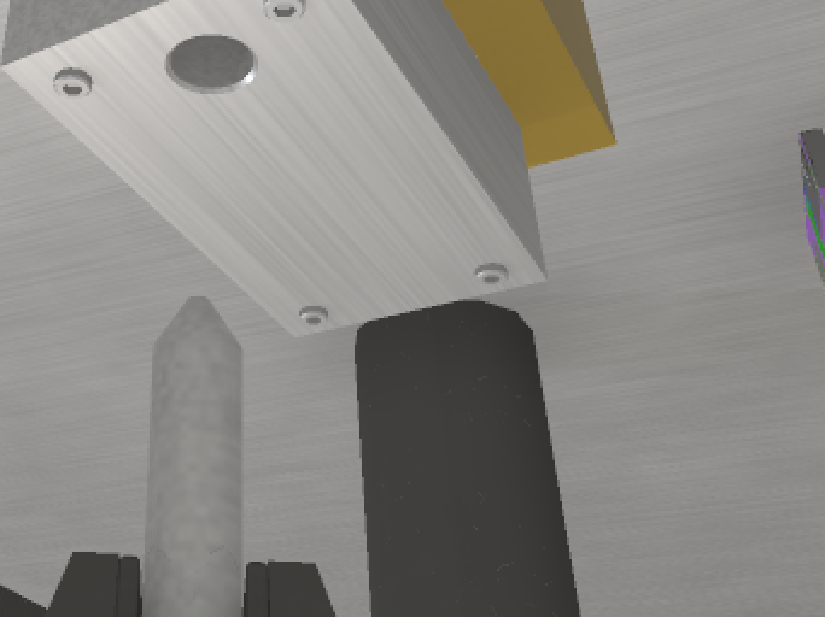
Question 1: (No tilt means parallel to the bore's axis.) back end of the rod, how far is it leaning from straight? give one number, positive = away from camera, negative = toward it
+3°
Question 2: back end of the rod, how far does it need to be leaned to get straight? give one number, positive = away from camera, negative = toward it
-3°
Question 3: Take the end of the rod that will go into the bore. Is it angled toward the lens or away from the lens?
Toward the lens
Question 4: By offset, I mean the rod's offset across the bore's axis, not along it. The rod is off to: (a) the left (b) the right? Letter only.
a
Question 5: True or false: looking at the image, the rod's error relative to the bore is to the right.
False
